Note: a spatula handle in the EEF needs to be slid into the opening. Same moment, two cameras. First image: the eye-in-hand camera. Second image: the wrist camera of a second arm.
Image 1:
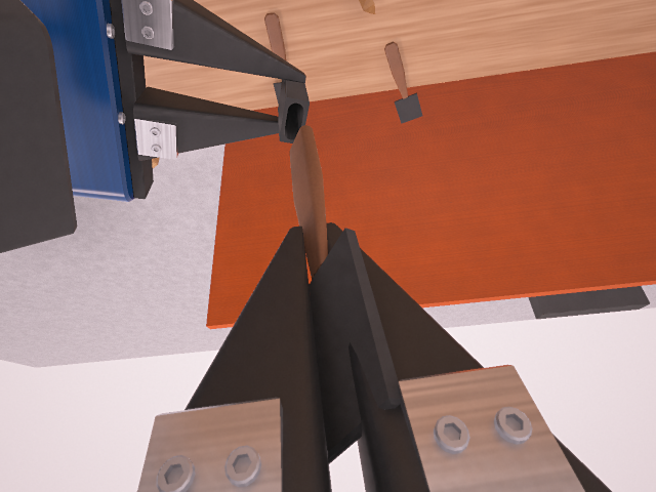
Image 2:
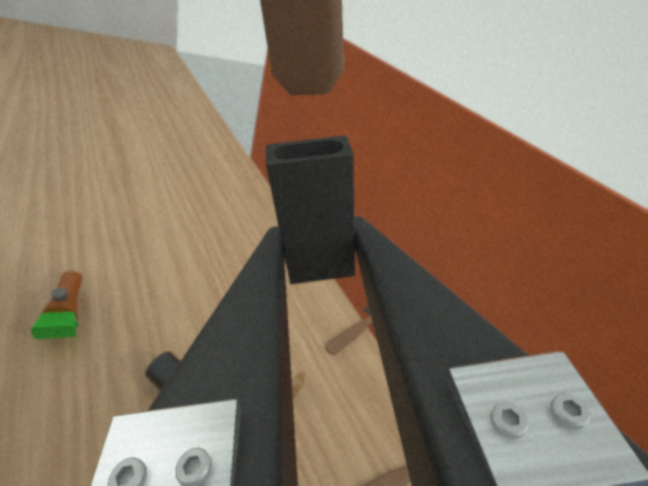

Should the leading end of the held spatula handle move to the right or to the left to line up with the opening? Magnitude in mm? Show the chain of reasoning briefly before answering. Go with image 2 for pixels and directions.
Leading end at x=309, y=92, opening at x=308, y=149
Gap along the axis ≈ 11.8 mm
Pushed straight in, it lands at x=314, y=143
Its miss has a component of 6.7 px to the right
Scale that way ≈ 4.32 px/mm
Offset = 6.7 / 4.32 = 1.6 mm
=> Left, 1.6 mm

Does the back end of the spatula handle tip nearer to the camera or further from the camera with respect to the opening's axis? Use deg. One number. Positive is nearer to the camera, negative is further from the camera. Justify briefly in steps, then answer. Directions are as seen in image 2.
Leading end at x=309, y=92
10 mm back along its center line: x=304, y=38
If it were straight, that would be at x=304, y=38
The difference has a component of 0.0 px nearer to the camera
At about 1.2 px/mm, that's 0.0 / 1.2 = 0.0 mm
Its back end leans asin(0.0 / 10) = 0° that way
=> 0

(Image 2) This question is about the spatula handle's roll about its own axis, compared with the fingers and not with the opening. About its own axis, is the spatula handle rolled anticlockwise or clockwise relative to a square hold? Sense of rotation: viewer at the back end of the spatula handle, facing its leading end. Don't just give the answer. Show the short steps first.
Across its leading end, its midline runs from x=288, y=92 to x=330, y=91
Square in the fingers, that would run from x=289, y=96 to x=328, y=87
So it's rolled about 30° clockwise
=> Clockwise

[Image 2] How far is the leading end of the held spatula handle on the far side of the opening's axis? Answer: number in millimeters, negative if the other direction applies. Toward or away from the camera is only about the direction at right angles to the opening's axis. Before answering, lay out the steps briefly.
Image 2: leading end at x=309, y=92, opening at x=308, y=149
Image 1: leading end at x=300, y=138, opening at x=294, y=122
Let g be the gap along the axis, d the offset away from image 2's camera, and s the offset to the right in image 2
s ≈ 1.6 mm
In image 2 it looks 11.6 mm out along the axis: 0.89 g + 0.45 d = 11.6
In image 1 it looks 1.8 mm across the axis (right is positive): 0.94 d - 0.33 s = 1.8
Solving: g = 11.8 mm, d = 2.5 mm
=> +2.5

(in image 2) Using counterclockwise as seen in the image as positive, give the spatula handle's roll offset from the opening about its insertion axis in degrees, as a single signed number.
-13

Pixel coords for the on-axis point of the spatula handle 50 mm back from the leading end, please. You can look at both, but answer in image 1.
x=310, y=207

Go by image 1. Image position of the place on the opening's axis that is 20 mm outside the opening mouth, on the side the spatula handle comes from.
x=296, y=142

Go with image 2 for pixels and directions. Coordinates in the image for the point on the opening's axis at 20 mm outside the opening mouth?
x=297, y=53

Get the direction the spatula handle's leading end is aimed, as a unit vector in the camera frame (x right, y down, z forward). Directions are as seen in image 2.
[0.07, 0.74, 0.66]

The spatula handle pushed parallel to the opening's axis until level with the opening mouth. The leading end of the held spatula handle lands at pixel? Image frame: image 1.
x=298, y=126
